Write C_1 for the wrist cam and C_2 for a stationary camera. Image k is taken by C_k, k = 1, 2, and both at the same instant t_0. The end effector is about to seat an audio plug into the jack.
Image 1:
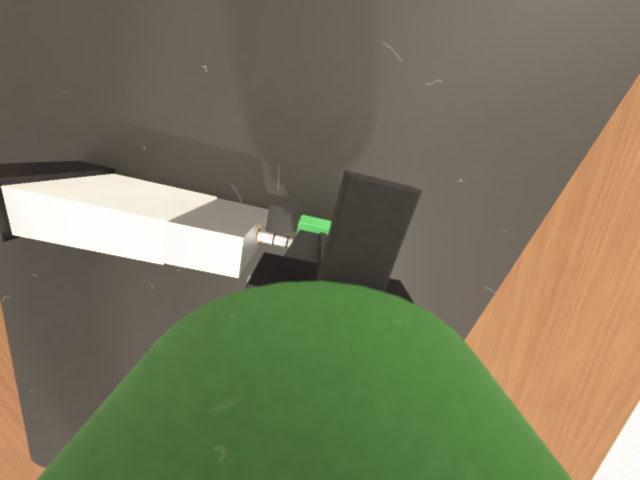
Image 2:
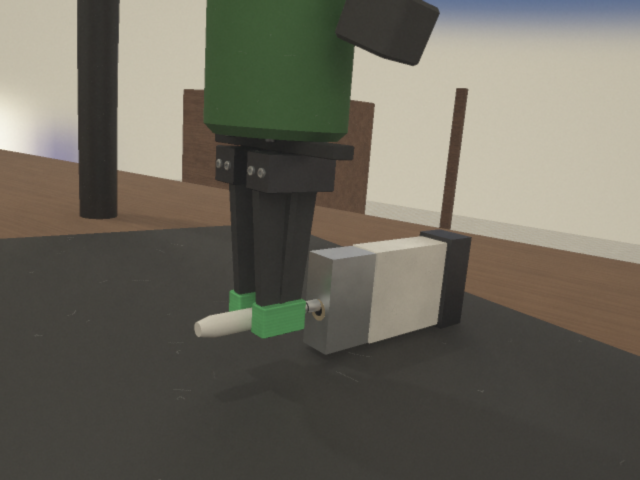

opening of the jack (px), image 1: [257, 234]
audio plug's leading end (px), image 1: [256, 235]
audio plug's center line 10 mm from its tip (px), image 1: [275, 239]
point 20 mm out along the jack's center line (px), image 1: [293, 241]
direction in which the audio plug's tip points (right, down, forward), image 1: [-0.97, -0.21, -0.08]
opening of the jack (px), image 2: [318, 309]
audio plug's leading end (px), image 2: [318, 304]
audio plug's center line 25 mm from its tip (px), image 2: [280, 312]
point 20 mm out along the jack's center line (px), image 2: [288, 316]
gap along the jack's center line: 0 mm
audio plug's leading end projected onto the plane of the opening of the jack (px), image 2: [318, 304]
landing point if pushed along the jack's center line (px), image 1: [256, 235]
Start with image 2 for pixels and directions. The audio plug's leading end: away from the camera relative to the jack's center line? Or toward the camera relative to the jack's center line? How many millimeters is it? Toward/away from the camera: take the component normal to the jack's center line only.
1 mm toward
